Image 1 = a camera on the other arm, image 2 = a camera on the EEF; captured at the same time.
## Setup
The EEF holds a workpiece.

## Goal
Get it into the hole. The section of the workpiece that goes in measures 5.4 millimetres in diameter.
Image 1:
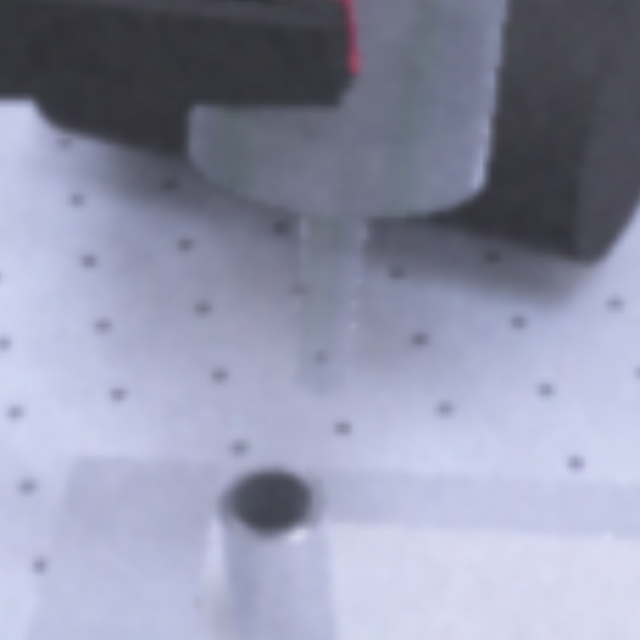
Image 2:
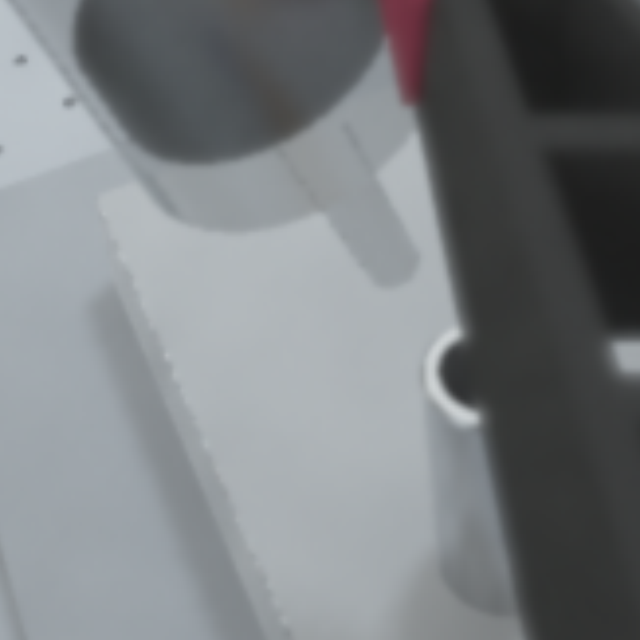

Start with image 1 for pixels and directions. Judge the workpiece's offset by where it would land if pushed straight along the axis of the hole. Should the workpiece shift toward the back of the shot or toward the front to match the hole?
Toward the front

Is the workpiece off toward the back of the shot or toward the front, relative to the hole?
Toward the back

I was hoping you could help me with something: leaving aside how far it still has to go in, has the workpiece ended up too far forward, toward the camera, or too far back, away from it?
back

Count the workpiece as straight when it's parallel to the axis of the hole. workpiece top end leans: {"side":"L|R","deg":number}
{"side":"R","deg":8}

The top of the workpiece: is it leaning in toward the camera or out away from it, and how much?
Out away from the camera, 17 degrees

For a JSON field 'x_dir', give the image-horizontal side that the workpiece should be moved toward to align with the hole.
left

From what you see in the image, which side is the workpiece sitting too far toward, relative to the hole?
The right
